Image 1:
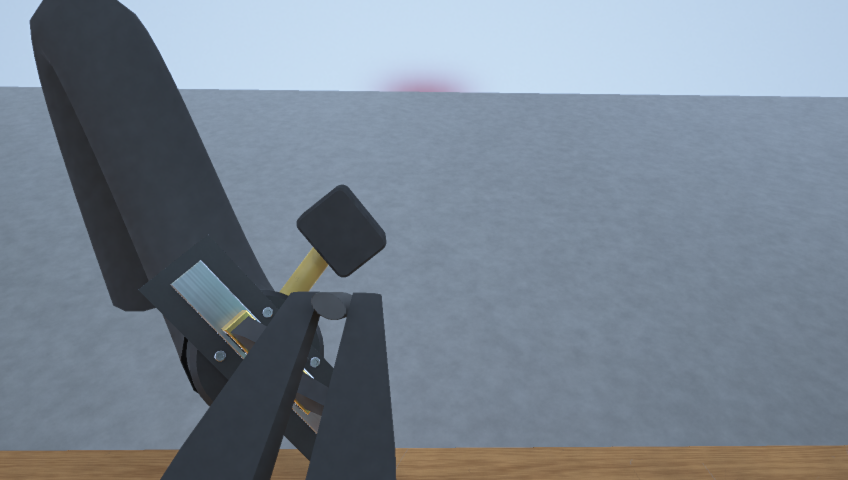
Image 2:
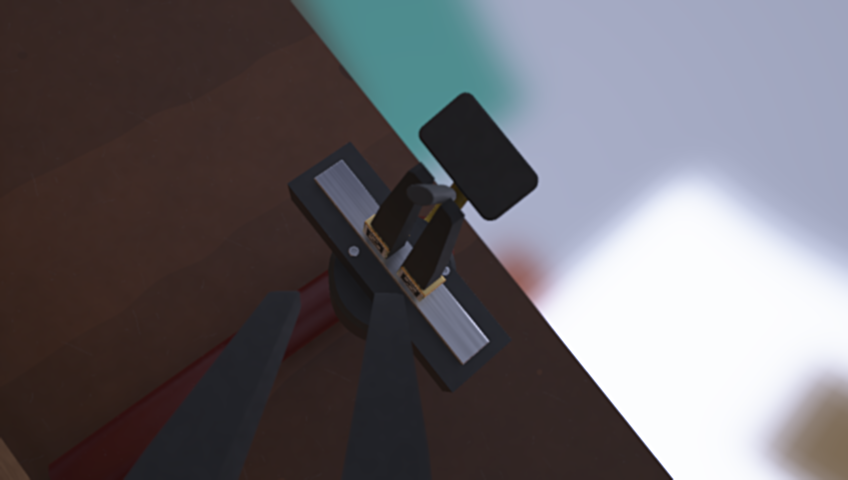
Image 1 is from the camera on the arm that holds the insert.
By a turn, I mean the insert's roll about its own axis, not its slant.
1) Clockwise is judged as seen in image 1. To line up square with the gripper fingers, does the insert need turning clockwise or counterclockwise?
counterclockwise
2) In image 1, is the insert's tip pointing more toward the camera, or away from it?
away
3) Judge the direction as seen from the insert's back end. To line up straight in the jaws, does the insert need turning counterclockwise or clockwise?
counterclockwise
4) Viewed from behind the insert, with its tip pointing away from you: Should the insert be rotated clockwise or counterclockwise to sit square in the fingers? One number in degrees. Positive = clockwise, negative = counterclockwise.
-28
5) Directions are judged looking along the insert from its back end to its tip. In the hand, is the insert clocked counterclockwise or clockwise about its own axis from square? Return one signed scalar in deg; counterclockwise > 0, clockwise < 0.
-28
